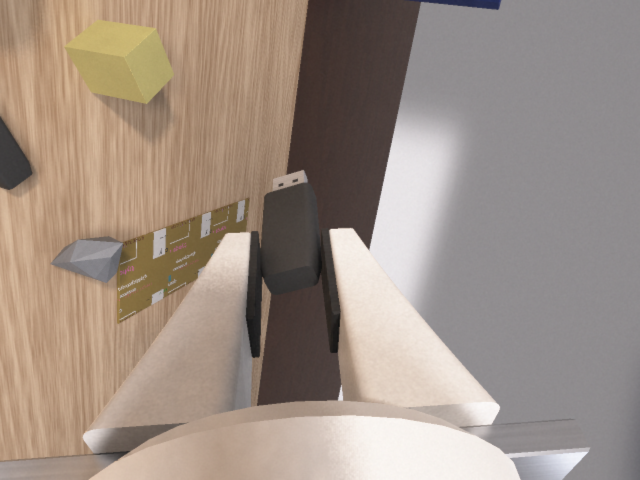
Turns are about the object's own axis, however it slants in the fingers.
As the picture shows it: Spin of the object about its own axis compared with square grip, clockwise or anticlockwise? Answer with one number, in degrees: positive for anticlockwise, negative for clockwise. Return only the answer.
18

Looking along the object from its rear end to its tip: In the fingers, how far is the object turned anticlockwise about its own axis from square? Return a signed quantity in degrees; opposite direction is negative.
18

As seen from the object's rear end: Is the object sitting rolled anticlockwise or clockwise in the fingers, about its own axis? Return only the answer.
Anticlockwise
